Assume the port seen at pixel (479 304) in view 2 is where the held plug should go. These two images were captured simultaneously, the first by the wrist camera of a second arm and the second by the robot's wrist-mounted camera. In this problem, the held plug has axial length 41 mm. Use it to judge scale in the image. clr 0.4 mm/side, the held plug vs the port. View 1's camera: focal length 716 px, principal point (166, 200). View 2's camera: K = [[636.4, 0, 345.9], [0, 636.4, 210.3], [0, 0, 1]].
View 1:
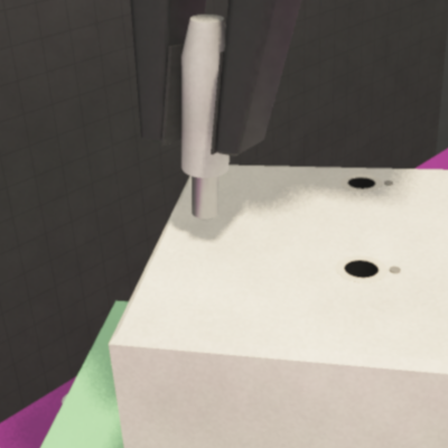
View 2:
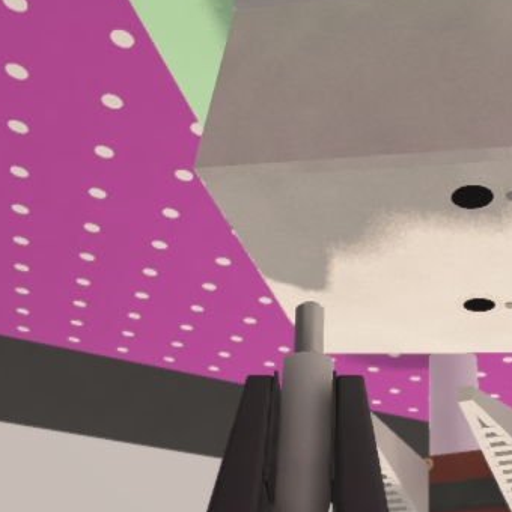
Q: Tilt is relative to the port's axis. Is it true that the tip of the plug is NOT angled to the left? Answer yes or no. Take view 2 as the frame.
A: no
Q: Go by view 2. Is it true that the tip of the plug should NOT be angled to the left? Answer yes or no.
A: yes
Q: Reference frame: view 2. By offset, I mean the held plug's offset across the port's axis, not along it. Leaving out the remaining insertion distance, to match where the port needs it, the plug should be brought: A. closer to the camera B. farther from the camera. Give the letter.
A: B
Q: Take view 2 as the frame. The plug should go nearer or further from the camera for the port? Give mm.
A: Further, 5.4 mm.
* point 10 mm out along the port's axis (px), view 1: (363, 221)
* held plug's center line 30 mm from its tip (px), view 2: (304, 473)
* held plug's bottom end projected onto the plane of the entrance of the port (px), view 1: (205, 234)
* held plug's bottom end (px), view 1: (204, 215)
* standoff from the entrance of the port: 4.4 mm
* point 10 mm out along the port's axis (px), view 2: (481, 353)
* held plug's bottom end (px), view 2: (310, 305)
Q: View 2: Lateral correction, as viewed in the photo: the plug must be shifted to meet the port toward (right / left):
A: Right
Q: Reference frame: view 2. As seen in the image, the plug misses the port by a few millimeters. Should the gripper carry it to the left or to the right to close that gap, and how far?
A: To the right, 32.5 mm
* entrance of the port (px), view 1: (361, 269)
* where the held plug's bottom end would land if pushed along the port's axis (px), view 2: (312, 285)
